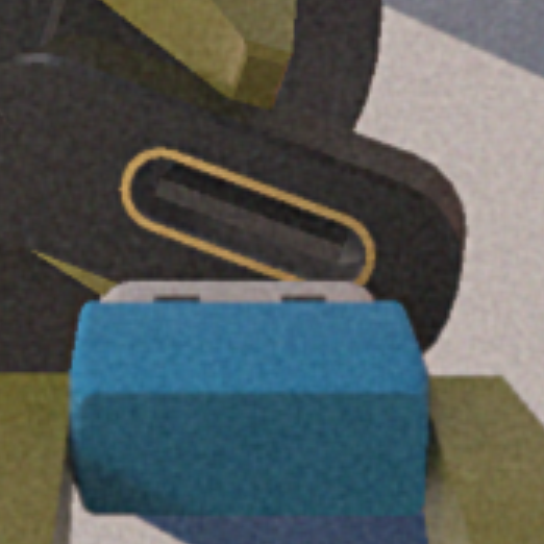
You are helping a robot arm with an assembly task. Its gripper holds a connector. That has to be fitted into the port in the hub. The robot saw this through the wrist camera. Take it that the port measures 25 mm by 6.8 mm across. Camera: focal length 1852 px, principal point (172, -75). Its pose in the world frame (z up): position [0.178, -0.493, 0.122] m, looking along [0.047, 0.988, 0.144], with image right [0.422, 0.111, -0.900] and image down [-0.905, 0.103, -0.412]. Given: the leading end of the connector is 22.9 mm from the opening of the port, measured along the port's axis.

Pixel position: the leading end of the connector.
(238, 315)
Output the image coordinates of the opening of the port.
(246, 222)
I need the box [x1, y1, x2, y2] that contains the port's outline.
[129, 157, 366, 288]
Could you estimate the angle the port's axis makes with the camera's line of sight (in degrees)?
14 deg
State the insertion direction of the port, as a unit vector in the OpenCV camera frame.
[0.18, -0.04, 0.98]
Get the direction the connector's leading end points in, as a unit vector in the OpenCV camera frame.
[0.00, -0.10, 1.00]
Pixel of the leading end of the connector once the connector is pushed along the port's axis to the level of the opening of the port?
(271, 258)
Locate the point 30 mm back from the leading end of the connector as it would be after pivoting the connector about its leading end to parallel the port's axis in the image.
(177, 418)
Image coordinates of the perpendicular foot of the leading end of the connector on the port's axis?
(209, 273)
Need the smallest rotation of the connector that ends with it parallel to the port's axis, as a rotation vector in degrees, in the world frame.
[-11, 2, -1]
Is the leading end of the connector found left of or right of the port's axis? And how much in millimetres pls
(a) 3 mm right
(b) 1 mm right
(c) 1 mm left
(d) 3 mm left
a
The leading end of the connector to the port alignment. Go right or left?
left
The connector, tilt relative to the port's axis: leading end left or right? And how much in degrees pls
left, 10 deg
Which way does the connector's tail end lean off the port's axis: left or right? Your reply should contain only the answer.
right
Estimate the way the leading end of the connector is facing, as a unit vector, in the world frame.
[0.14, 0.97, 0.18]
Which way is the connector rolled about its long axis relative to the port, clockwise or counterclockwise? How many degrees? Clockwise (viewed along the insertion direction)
counterclockwise, 19 deg
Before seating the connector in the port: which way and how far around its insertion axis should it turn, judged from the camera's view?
clockwise 19°
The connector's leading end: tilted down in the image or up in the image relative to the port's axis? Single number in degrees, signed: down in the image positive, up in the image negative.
-3
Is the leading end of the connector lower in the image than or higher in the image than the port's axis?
lower
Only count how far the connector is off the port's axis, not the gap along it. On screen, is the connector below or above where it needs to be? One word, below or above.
below
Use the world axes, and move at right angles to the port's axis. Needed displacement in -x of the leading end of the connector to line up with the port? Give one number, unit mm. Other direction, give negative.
-2
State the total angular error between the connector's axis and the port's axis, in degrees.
11 deg
